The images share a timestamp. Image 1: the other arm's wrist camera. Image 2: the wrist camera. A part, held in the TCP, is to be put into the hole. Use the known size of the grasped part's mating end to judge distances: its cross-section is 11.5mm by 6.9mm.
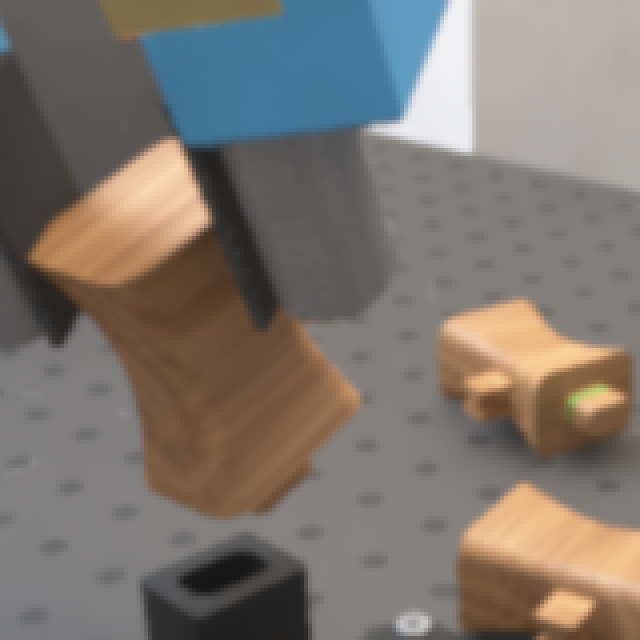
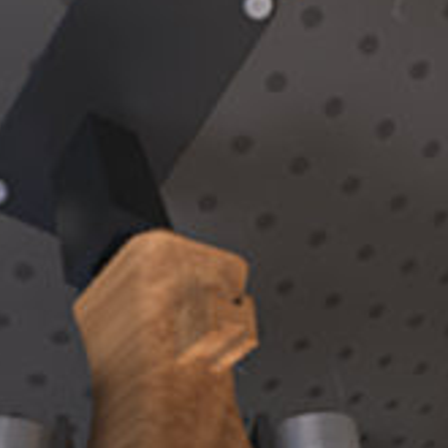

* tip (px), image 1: (273, 485)
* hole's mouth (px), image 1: (223, 572)
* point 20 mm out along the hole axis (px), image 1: (209, 436)
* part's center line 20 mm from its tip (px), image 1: (222, 369)
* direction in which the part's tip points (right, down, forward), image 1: [0.21, 0.71, 0.67]
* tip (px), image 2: (157, 250)
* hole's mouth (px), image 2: (120, 259)
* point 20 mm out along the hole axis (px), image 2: (139, 333)
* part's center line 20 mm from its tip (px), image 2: (159, 357)
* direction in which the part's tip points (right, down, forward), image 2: [0.00, -0.62, 0.79]
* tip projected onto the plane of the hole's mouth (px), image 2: (146, 219)
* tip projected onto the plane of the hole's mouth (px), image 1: (278, 546)

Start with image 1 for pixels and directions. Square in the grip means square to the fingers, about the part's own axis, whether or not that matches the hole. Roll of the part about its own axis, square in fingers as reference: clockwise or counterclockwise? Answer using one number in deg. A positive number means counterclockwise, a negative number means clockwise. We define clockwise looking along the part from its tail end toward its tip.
-28

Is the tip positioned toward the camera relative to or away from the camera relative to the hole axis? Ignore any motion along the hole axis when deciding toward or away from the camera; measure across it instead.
away

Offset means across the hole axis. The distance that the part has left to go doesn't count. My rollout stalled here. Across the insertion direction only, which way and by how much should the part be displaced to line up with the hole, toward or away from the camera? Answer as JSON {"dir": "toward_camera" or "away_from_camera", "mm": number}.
{"dir": "toward_camera", "mm": 5.5}

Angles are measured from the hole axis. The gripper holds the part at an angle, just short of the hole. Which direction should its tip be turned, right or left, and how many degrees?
Left, 15 degrees

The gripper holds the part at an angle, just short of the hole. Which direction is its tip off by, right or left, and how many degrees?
Right, 15 degrees

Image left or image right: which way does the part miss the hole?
Image right

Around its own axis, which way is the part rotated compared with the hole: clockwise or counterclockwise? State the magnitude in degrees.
counterclockwise, 5°

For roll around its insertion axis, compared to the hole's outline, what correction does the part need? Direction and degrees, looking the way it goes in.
Clockwise 5°

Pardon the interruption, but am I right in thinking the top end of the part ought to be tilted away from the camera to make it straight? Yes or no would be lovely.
Yes

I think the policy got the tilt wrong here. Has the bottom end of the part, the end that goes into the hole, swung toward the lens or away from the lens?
away

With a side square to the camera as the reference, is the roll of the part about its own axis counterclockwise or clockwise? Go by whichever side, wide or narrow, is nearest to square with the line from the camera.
counterclockwise
